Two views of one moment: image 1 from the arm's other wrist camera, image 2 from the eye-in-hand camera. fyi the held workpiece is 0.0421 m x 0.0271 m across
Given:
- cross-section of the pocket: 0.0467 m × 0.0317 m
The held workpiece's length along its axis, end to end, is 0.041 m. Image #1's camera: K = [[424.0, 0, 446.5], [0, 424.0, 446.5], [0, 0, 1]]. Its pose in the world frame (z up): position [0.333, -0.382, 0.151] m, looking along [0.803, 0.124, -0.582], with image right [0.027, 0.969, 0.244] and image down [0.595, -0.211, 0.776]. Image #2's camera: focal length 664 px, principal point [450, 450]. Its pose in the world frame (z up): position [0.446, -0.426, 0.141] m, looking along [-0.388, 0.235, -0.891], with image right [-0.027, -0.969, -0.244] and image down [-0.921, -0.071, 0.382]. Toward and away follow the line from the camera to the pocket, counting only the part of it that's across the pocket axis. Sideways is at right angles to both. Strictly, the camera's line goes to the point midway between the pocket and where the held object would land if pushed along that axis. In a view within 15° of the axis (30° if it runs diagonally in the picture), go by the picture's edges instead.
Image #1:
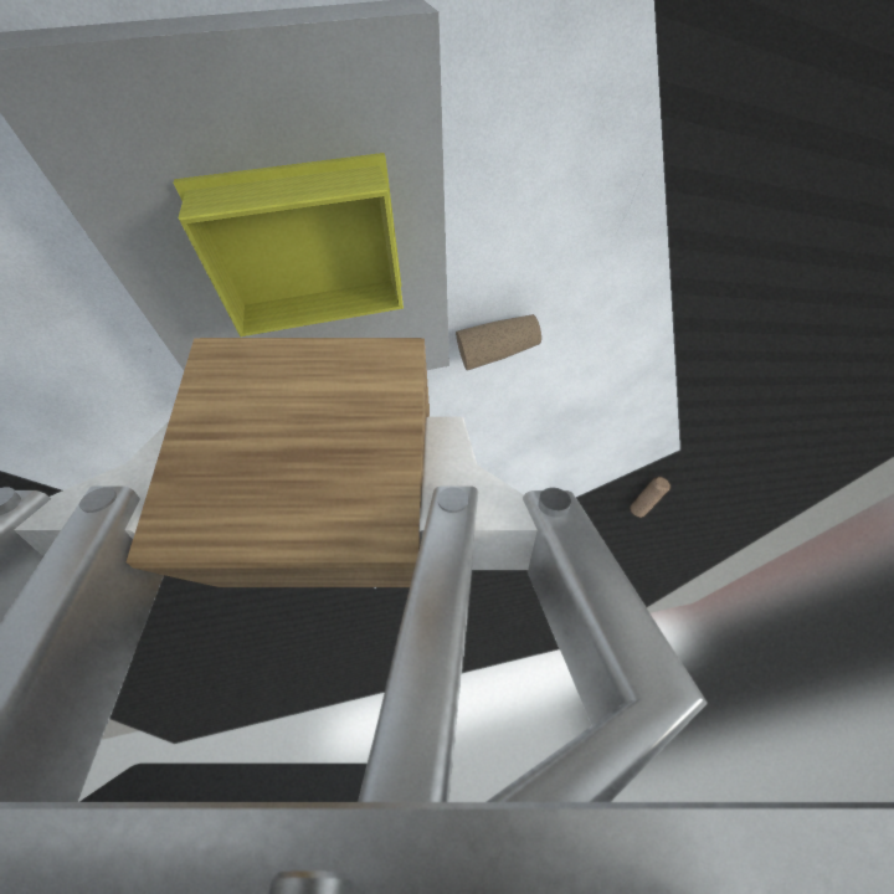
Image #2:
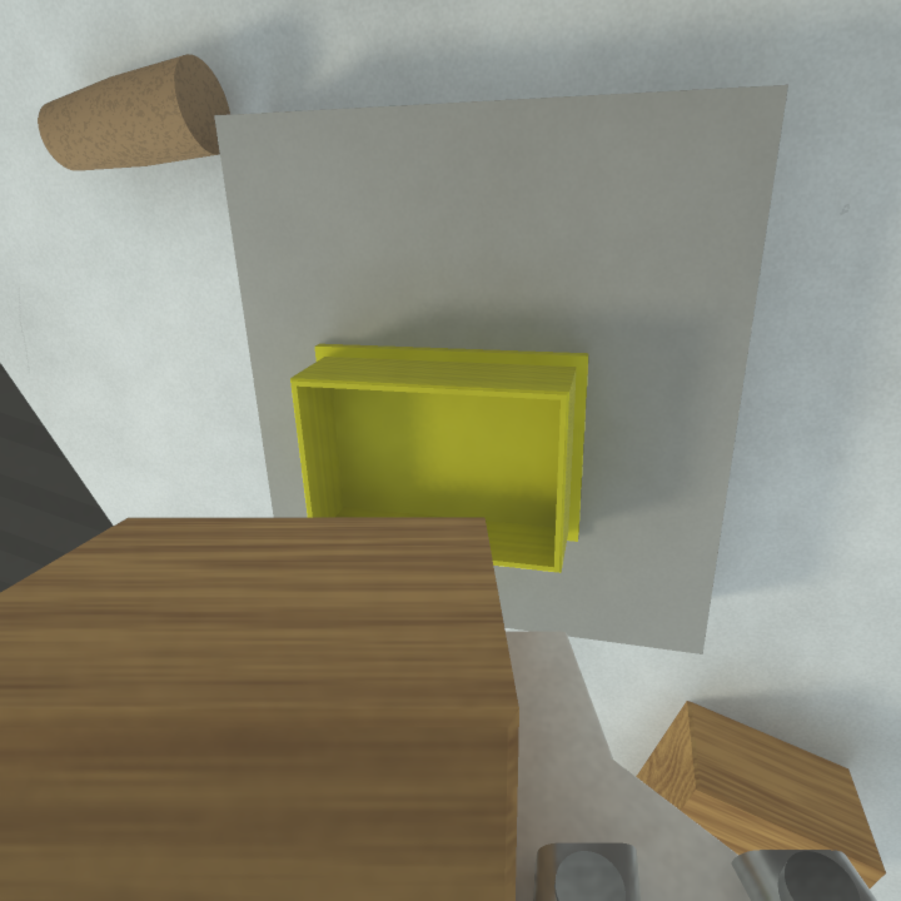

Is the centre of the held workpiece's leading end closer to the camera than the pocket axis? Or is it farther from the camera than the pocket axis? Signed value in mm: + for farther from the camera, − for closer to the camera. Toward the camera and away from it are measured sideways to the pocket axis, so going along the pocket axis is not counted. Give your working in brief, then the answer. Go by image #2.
Image #2: leading end at [312, 622], pocket at [426, 477]
Image #1: leading end at [328, 376], pocket at [307, 270]
Let g be the gap along the axis, d the offset away from image #2's camera, and s the offset to the right in image #2
s ≈ -1.8 mm
In image #2 it looks 22.5 mm out along the axis: 0.5 g + 0.87 d + 0.01 s = 22.5
In image #1 it looks 20.8 mm out along the axis: 0.49 g - 0.81 d - 0.33 s = 20.8
Solving: g = 43.1 mm, d = 1.1 mm
Final answer: 1.1
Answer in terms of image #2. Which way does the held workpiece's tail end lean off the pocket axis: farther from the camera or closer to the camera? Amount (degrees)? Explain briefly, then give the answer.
If it were straight, the held workpiece would be seen about 45° from end-on
It's seen about 27° from end-on
Its tail end leans 45 - 27 = 18° closer to the camera, so its leading end points farther from the camera
Final answer: 18 degrees closer
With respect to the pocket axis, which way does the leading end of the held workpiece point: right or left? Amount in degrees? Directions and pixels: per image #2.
5 degrees left
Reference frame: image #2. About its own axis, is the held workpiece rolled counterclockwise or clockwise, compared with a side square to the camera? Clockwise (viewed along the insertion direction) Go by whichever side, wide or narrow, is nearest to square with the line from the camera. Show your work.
Across its leading end, its midline runs from [146, 622] to [477, 622]
Square to the camera, that would run from [156, 554] to [461, 687]
So it's rolled about 26° counterclockwise
Final answer: counterclockwise
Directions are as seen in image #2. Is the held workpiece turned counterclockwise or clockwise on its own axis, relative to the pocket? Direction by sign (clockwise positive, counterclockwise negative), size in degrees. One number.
0
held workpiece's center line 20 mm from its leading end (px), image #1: [316, 464]
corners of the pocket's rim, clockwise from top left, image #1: [186, 223], [384, 196], [399, 306], [242, 333]
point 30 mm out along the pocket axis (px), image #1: [314, 340]
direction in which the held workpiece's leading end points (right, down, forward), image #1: [0.00, -0.91, 0.41]
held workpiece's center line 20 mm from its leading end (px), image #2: [267, 716]
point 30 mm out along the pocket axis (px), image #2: [366, 567]
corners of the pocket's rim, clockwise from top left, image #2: [296, 386], [560, 400], [554, 567], [315, 540]
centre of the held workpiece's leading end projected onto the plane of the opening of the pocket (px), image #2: [414, 476]
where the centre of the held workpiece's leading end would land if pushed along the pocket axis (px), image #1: [315, 269]
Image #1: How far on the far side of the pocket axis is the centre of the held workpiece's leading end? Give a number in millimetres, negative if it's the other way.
-0.4
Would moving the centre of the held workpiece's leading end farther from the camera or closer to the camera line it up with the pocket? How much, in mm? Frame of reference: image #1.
0.4 mm farther
